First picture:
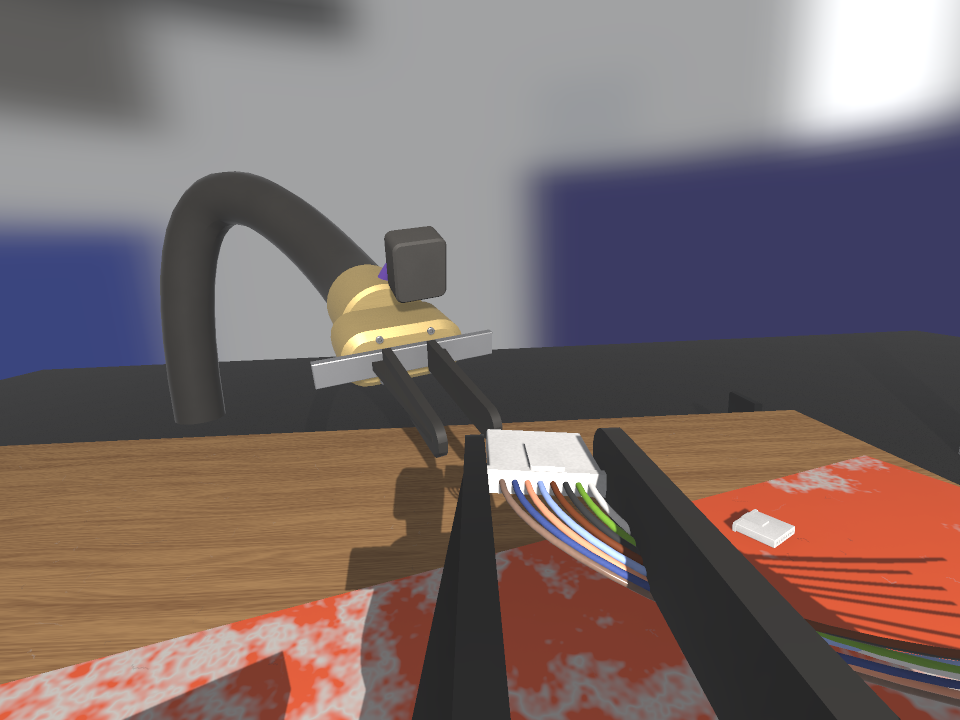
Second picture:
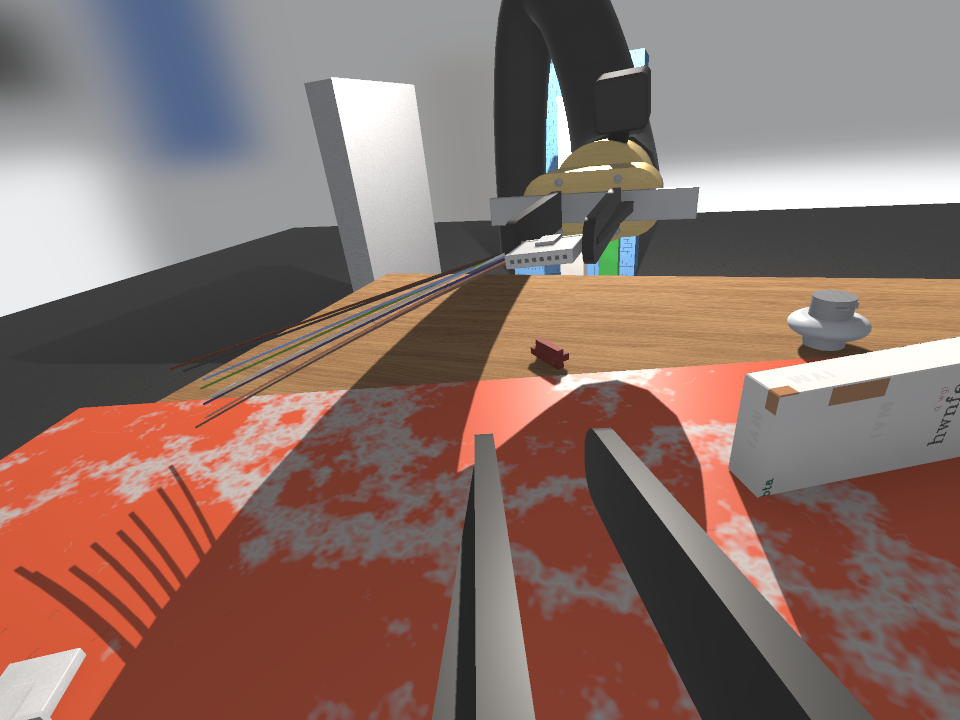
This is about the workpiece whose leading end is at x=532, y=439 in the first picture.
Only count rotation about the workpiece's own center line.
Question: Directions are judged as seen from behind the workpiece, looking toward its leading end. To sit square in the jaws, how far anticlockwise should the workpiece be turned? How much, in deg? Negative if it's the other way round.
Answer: 6
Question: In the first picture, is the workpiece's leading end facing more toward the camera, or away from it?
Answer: Away
